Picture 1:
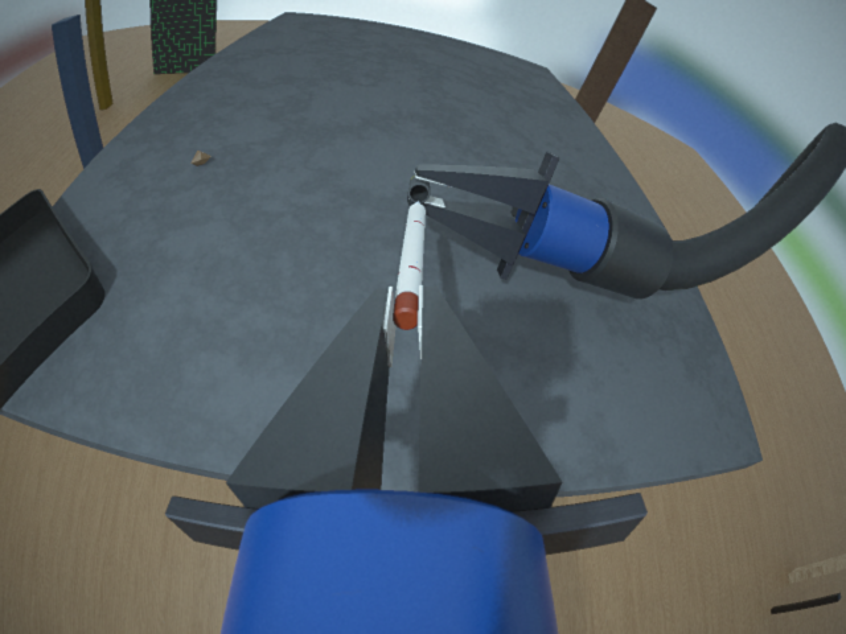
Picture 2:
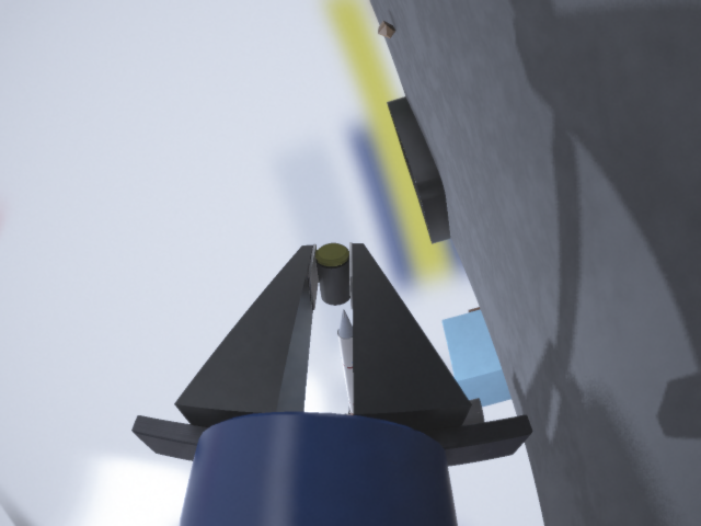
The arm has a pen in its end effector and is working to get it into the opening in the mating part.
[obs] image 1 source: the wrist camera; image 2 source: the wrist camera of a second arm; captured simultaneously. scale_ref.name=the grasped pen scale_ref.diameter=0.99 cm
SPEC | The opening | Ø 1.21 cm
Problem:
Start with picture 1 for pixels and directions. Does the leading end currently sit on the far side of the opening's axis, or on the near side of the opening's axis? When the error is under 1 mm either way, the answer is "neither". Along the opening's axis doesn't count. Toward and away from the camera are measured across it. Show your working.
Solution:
Picture 1: leading end at (418, 202), opening at (419, 193)
Picture 2: leading end at (343, 310), opening at (336, 295)
Let g be the gap along the axis, d the offset away from picture 1's camera, and s the offset to the right in picture 1
s ≈ -0.3 mm
In picture 1 it looks 5.7 mm out along the axis: 0.28 g + 0.96 d = 5.7
In picture 2 it looks 7.7 mm out along the axis: 0.72 g + 0.22 d + 0.65 s = 7.7
Solving: g = 10.0 mm, d = 3.0 mm
So: Far side
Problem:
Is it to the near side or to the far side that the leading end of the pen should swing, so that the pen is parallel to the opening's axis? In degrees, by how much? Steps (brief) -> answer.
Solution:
Leading end at (418, 202)
50 mm back along its center line: (414, 233)
If it were straight, that would be at (416, 230)
The difference has a component of 2.2 px to the far side
At about 1.76 px/mm, that's 2.2 / 1.76 = 1.2 mm
Its tail end leans asin(1.2 / 50) = 1° that way, so its leading end points to the near side
So: Far side, 1 degree
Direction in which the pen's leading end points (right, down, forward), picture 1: [0.00, -0.61, 0.79]
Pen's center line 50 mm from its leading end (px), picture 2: (350, 365)
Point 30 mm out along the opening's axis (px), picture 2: (340, 335)
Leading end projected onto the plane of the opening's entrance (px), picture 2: (342, 295)
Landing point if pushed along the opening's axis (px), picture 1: (418, 197)
